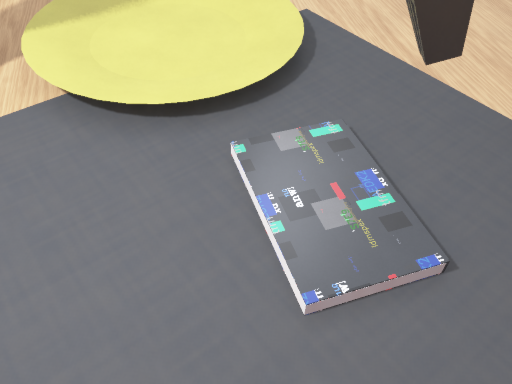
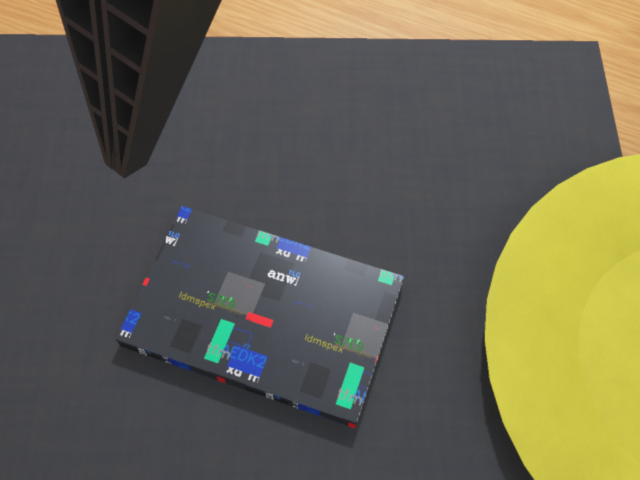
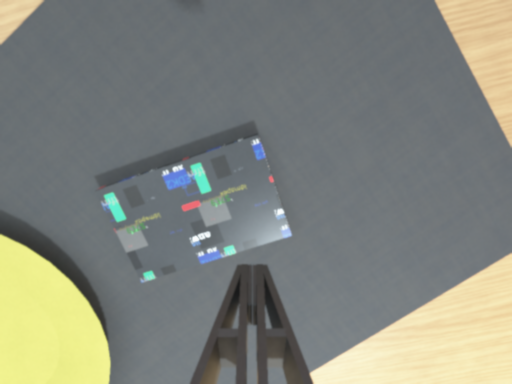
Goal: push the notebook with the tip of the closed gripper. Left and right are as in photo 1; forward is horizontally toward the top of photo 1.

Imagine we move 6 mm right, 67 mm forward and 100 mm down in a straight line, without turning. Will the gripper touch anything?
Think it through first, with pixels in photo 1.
Path of the gripper's tip: (439, 52) to (370, 145)
Height above the table: 131 mm to 31 mm
Nothing is in the way.
Answer: No
